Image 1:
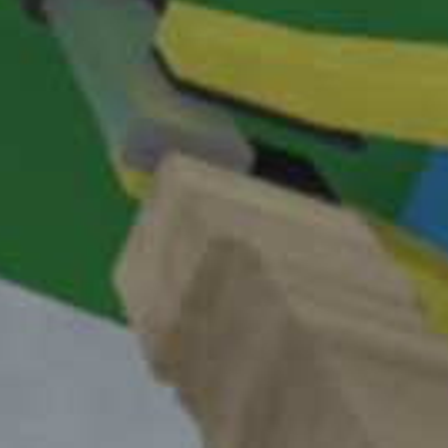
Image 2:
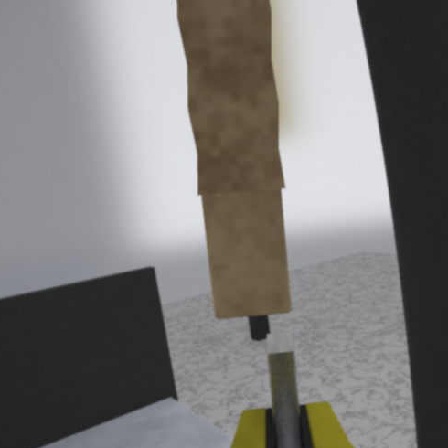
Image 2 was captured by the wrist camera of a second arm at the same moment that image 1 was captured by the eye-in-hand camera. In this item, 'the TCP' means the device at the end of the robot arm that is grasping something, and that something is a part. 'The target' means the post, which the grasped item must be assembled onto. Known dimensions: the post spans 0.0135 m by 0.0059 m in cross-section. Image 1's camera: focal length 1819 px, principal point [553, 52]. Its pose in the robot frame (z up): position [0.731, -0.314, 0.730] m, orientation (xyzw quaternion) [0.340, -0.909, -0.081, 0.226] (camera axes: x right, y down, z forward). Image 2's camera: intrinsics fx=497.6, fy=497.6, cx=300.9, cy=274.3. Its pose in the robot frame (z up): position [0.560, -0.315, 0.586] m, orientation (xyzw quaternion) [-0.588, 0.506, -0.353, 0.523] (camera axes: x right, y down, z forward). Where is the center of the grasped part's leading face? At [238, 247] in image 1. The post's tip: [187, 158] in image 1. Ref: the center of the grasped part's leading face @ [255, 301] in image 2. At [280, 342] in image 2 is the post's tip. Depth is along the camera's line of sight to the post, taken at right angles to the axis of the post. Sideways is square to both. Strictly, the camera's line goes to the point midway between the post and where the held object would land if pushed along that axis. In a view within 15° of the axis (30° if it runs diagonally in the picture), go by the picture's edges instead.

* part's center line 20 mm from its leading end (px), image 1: [285, 326]
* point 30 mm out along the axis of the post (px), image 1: [249, 263]
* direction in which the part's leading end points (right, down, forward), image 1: [-0.37, -0.27, 0.89]
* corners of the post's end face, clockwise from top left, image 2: [266, 333], [291, 331], [294, 351], [267, 353]
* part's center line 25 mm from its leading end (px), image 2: [243, 180]
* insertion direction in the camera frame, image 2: [0.08, 0.98, 0.20]
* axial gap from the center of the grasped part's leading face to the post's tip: 11.1 mm
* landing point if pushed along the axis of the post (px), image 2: [260, 351]
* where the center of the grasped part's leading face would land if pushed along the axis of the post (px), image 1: [216, 210]
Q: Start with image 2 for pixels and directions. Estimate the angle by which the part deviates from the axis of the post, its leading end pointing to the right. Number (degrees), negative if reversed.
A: 0
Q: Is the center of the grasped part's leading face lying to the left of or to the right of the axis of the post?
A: left
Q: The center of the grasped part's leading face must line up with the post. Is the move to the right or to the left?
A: right
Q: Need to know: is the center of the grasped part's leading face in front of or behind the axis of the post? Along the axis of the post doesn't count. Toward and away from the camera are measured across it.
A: in front
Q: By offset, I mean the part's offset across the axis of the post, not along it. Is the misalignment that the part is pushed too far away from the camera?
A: No
